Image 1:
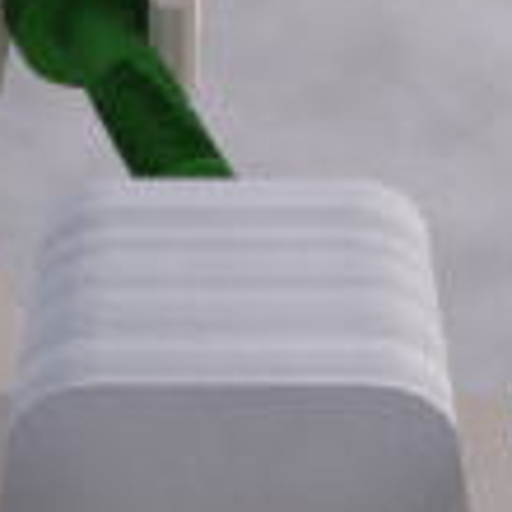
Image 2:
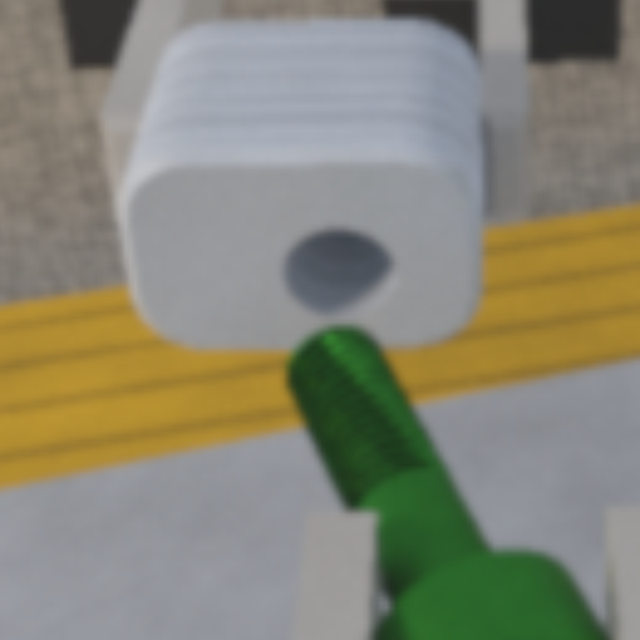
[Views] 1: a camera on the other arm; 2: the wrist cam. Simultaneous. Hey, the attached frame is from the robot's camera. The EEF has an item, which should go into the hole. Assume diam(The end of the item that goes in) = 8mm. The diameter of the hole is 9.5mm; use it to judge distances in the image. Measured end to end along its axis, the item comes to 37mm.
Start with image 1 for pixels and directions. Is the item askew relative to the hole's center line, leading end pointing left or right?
right

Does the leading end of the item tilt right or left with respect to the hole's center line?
right
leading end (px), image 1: [196, 198]
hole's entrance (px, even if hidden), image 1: [195, 292]
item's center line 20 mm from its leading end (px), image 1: [121, 73]
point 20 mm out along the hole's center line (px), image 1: [199, 139]
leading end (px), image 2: [331, 363]
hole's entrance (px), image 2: [339, 274]
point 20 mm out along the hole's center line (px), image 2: [321, 442]
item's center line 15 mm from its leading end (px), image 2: [396, 490]
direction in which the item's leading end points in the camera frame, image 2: [-0.40, -0.50, 0.76]
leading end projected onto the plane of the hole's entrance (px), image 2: [341, 272]
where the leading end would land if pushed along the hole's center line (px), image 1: [193, 289]

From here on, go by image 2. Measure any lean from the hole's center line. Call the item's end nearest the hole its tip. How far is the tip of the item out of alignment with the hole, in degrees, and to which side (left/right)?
22 degrees, left

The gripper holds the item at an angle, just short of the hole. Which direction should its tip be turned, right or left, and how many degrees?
Right, 22 degrees
